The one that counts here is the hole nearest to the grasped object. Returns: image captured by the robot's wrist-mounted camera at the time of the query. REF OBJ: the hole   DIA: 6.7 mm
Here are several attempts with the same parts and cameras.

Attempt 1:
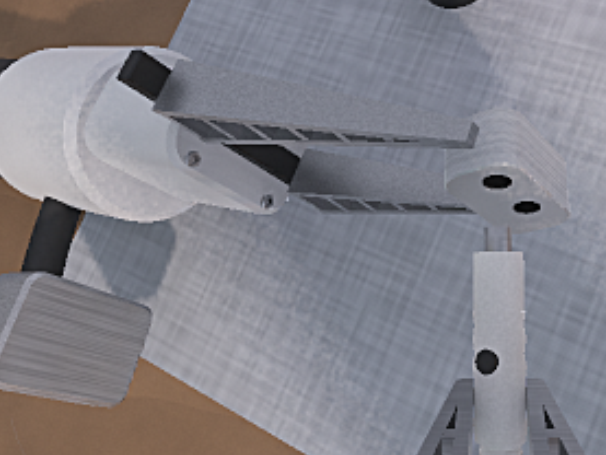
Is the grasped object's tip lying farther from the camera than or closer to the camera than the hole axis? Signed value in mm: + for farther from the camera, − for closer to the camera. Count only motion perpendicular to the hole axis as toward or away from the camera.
-2.1
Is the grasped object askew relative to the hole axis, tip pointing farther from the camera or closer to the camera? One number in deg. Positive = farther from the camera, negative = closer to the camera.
-20
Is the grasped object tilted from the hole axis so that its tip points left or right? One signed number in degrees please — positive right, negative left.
0
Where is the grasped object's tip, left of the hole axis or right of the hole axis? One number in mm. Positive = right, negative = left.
+0.1
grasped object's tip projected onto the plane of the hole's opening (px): (497, 177)

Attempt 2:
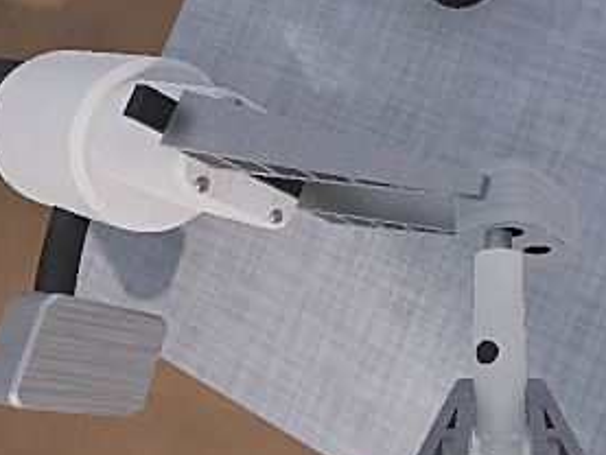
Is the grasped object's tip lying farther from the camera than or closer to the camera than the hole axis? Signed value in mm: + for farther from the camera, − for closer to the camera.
-0.3
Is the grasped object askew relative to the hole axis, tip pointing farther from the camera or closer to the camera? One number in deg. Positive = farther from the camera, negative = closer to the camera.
0
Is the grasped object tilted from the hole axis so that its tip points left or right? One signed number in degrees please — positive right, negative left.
0
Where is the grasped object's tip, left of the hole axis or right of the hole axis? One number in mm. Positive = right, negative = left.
-2.5
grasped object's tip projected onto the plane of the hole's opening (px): (498, 232)

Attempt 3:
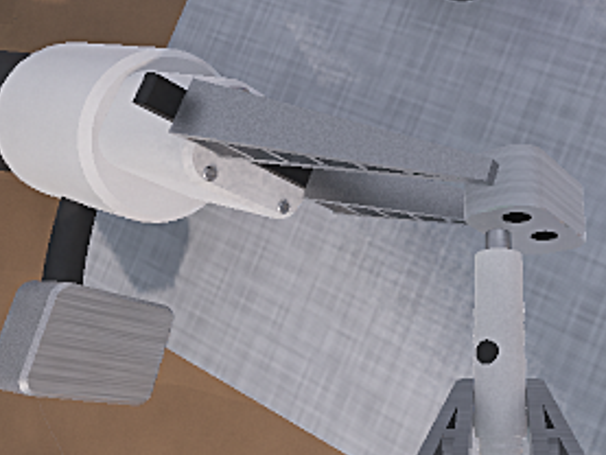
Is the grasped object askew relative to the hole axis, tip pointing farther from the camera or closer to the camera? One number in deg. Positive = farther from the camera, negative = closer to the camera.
0
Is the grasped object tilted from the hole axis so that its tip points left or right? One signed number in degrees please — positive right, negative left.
0
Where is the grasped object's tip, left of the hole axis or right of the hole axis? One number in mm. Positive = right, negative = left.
-4.5
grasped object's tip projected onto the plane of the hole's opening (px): (498, 217)
